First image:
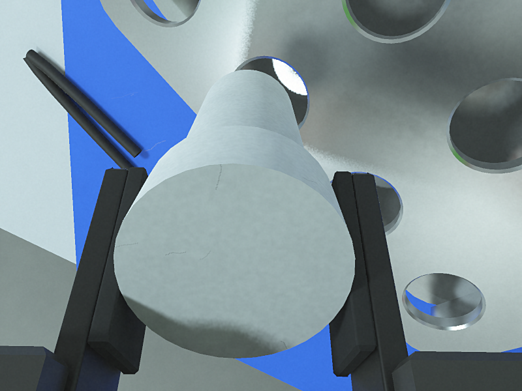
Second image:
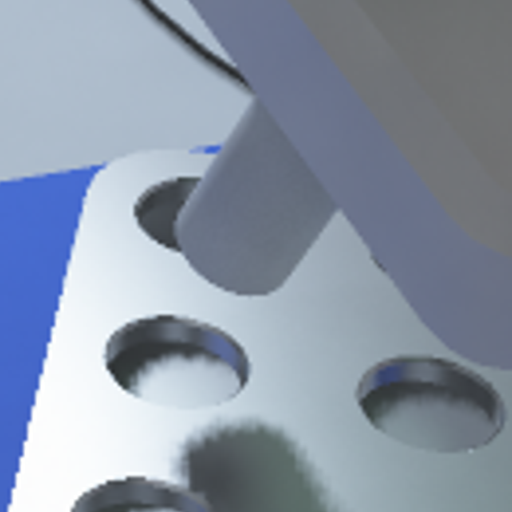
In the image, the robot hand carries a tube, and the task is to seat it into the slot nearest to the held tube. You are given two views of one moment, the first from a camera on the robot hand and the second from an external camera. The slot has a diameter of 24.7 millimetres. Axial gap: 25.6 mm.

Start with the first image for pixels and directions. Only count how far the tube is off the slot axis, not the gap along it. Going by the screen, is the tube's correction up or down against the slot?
The correction is down on the screen.
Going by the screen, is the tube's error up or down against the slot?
The error is up on the screen.
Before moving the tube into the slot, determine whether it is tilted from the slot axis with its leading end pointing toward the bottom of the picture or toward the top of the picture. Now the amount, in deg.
down, 5°
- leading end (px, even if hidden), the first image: [247, 114]
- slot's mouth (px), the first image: [267, 100]
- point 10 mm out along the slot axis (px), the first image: [256, 111]
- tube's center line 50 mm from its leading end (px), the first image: [239, 219]
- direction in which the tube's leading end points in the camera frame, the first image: [-0.01, -0.46, 0.89]
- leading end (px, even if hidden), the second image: [231, 248]
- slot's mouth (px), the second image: [176, 361]
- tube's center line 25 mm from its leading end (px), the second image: [293, 157]
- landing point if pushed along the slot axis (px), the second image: [211, 362]
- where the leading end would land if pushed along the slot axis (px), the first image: [279, 84]
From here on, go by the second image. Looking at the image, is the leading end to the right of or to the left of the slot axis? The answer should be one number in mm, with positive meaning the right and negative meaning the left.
+6.2
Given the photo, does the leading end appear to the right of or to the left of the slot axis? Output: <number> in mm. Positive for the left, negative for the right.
-6.2
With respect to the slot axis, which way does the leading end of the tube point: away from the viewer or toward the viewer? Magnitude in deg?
away, 11°
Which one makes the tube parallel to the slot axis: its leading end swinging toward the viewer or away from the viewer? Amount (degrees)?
toward, 11°
